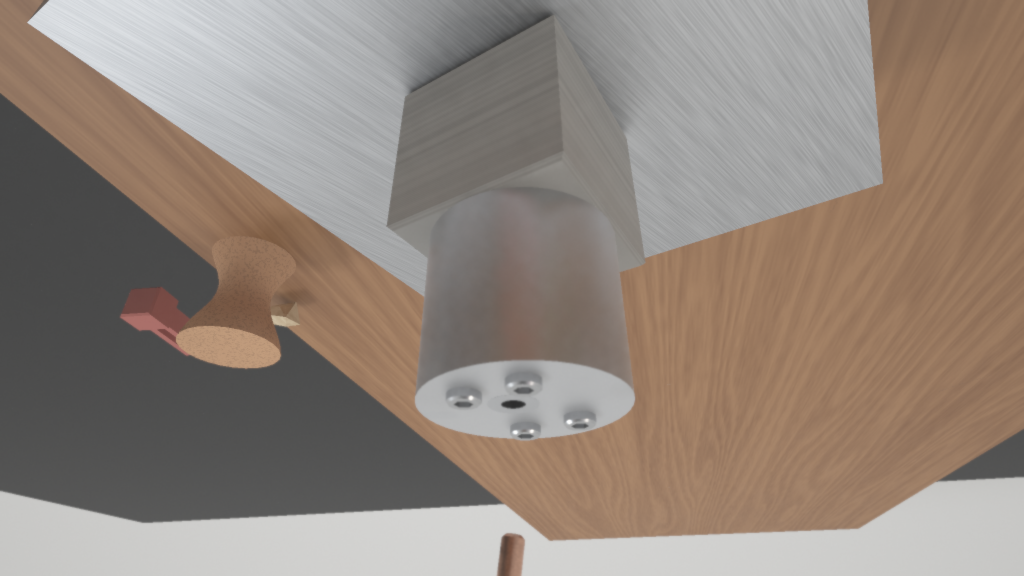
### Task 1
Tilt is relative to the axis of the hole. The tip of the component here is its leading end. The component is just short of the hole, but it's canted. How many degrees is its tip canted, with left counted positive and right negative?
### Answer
-7°

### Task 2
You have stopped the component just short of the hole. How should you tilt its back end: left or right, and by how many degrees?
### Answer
Right, 7°

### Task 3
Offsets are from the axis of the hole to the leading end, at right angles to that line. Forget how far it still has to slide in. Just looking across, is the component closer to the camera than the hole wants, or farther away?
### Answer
farther away
